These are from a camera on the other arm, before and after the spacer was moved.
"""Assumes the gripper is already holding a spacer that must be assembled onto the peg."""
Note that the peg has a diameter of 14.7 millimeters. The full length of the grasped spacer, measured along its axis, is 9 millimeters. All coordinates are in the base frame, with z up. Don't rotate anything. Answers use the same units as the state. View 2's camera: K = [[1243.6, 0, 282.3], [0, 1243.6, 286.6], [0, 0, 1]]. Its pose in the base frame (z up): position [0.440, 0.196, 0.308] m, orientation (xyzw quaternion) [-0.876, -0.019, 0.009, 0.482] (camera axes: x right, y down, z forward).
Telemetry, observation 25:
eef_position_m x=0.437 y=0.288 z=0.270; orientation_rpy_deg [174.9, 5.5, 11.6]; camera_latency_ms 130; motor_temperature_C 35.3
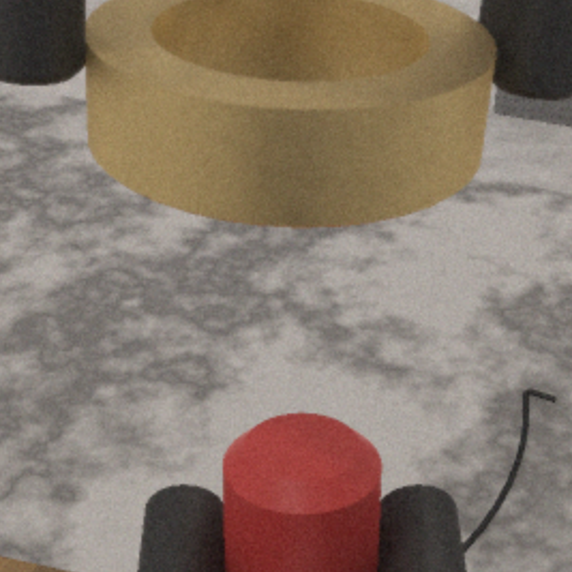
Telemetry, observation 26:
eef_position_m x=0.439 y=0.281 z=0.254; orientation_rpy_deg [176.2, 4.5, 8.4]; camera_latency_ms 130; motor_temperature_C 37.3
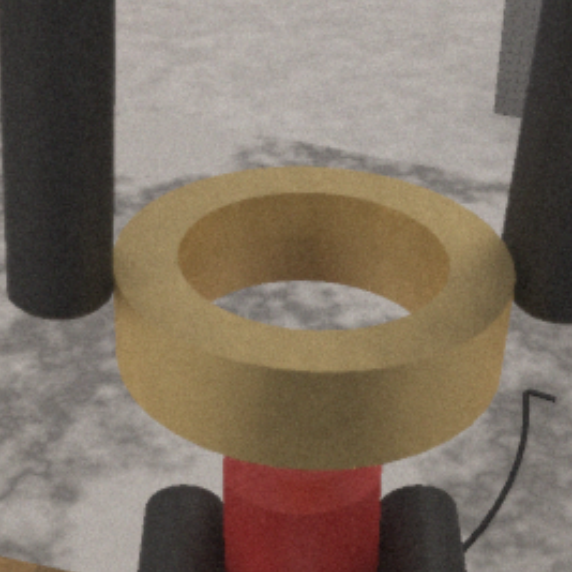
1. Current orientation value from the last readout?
[176.2, 4.5, 8.4]
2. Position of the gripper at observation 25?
x=0.437 y=0.288 z=0.270
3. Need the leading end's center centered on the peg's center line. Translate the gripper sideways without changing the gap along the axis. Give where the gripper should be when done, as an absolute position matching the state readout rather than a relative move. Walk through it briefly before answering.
Now at x=0.439 y=0.281 z=0.254
Move by x=-0.001 y=0.004 z=0.000
x: 0.439 - 0.001 = 0.438
y: 0.281 + 0.004 = 0.285
z: 0.254 + 0.000 = 0.254
=> x=0.438 y=0.285 z=0.254
